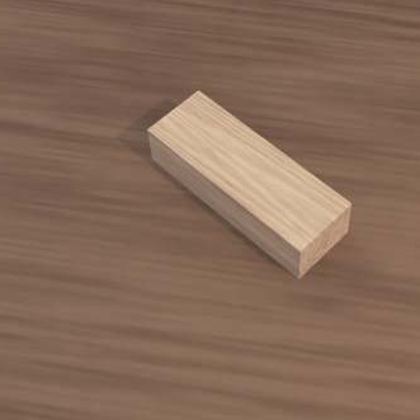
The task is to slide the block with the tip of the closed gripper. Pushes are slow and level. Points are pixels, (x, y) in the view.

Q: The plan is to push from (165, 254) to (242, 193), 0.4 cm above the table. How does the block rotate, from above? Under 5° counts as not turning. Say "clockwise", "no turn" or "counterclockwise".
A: no turn

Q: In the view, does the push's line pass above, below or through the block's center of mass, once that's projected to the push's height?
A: Through it

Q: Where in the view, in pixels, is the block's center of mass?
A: (246, 180)

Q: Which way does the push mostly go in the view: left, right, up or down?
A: right
